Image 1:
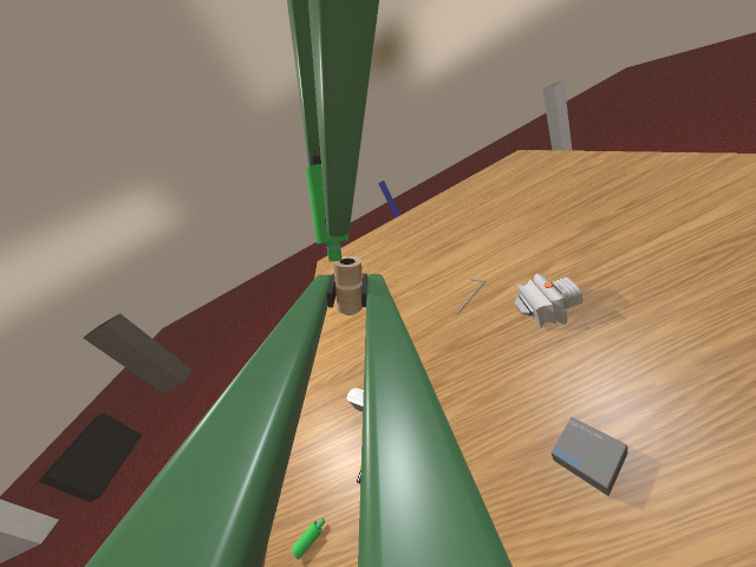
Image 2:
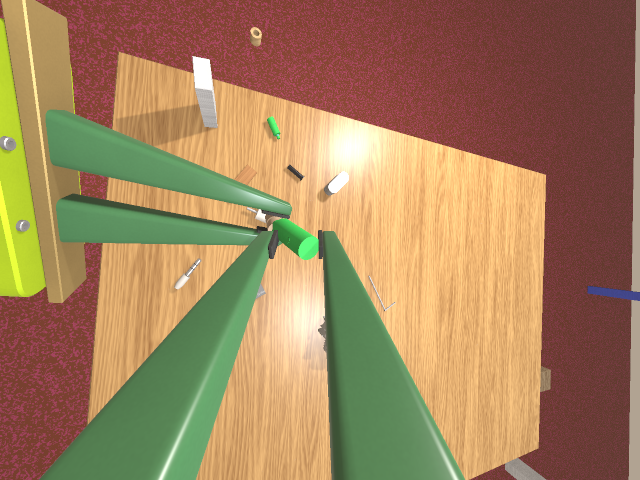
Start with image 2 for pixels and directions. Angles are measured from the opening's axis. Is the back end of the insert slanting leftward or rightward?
It slants rightward.

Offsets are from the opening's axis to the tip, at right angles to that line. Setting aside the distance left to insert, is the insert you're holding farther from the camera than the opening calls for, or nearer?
Nearer
